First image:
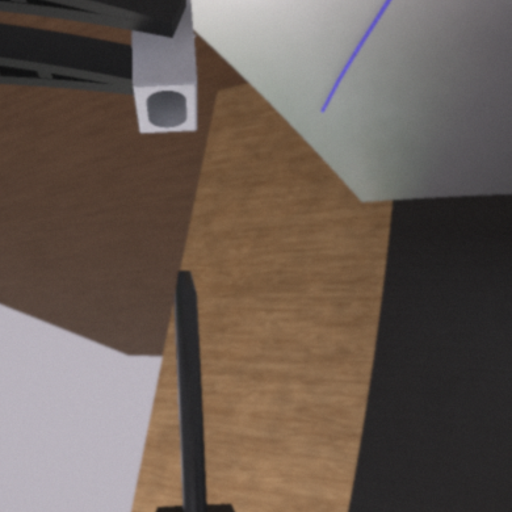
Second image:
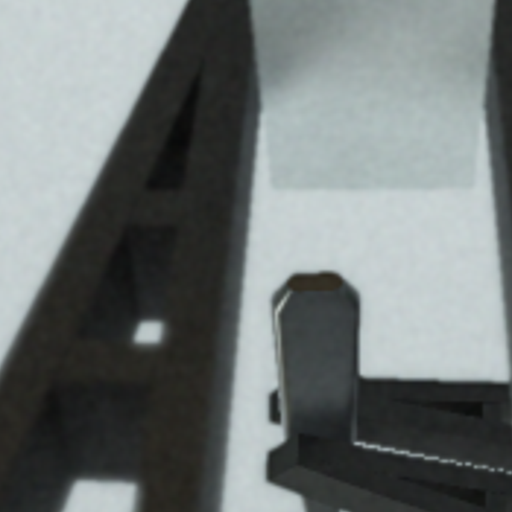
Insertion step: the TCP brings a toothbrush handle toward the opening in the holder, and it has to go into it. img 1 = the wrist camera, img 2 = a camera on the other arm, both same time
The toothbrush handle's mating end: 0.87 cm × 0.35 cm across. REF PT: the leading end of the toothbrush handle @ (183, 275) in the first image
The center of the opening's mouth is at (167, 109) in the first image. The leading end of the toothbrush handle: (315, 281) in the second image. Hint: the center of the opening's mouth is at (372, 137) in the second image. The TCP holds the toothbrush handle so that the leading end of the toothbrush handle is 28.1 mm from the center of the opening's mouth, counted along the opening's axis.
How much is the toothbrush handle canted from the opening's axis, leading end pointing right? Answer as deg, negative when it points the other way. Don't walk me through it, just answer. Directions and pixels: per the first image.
0
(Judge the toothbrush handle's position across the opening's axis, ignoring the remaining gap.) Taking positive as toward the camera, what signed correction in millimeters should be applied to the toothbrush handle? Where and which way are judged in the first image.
+5 mm
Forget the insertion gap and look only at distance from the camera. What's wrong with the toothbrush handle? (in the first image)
Too far from the camera.
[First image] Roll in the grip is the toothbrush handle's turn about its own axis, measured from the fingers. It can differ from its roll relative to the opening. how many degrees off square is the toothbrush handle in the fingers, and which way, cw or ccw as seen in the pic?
3° cw
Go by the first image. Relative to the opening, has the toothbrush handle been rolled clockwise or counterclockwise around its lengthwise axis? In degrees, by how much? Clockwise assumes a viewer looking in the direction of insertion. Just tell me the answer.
clockwise, 3°
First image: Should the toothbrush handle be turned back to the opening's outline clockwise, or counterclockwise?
counterclockwise
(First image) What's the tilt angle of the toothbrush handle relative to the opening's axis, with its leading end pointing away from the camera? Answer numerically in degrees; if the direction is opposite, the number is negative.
-1
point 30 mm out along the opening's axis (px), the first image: (173, 276)
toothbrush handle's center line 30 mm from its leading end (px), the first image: (192, 464)
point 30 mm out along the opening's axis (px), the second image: (372, 304)
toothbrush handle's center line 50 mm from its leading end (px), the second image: (320, 457)
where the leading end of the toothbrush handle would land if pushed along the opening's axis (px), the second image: (303, 120)
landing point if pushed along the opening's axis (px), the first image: (177, 125)
